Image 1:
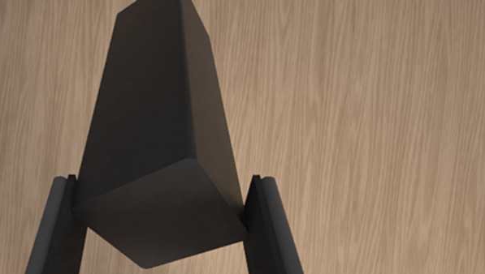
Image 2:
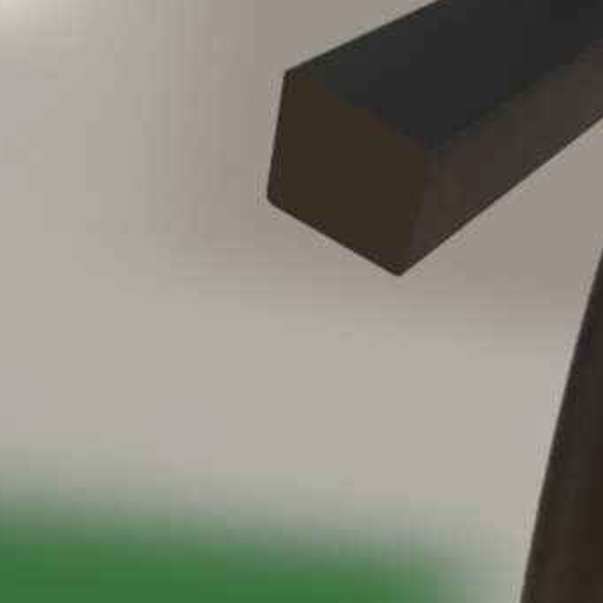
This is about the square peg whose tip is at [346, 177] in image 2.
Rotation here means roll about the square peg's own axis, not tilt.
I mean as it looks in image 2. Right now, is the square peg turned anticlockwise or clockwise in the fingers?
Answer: Clockwise
